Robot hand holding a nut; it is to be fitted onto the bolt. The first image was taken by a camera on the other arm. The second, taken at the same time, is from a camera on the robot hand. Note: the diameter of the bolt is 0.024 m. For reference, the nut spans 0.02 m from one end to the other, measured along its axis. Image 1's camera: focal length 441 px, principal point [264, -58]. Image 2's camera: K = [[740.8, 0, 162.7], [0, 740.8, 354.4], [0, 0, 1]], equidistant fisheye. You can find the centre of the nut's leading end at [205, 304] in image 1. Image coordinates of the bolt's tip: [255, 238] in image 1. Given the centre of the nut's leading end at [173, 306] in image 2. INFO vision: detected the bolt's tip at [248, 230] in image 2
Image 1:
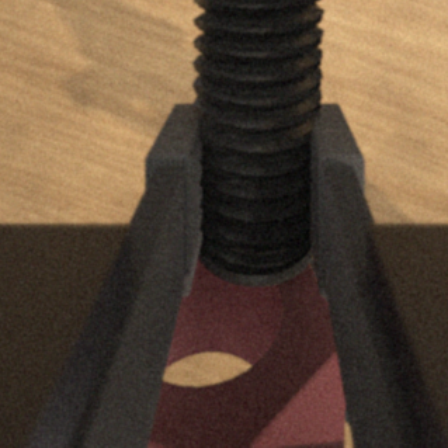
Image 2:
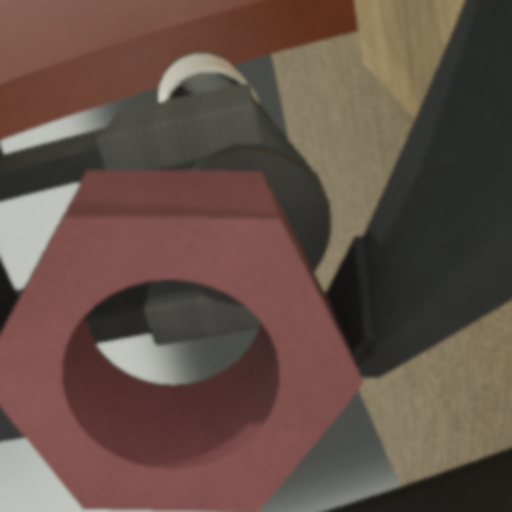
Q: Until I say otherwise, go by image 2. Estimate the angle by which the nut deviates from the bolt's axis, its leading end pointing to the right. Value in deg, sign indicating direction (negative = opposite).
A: +2
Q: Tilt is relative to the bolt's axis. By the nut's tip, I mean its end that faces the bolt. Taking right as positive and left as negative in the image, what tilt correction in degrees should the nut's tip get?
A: -2°
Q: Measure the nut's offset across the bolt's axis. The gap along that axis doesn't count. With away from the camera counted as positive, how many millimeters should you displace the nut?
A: -8.6 mm
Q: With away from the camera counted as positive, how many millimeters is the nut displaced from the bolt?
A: 8.6 mm
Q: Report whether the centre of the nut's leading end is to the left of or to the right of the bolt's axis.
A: left
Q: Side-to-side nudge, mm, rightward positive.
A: 11.8 mm
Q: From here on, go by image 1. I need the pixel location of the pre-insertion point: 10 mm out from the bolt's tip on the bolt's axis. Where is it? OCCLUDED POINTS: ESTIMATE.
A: [254, 288]
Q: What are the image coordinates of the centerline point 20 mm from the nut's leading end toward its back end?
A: [204, 424]
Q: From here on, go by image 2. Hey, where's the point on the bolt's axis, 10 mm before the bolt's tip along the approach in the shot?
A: [257, 256]
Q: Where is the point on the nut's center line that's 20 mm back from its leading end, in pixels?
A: [170, 379]
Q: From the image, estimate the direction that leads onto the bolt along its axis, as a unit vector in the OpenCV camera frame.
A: [0.00, -0.47, 0.88]
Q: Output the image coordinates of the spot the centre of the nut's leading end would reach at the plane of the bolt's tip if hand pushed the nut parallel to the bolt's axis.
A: [173, 301]
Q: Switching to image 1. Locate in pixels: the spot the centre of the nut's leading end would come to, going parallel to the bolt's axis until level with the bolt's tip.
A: [205, 294]
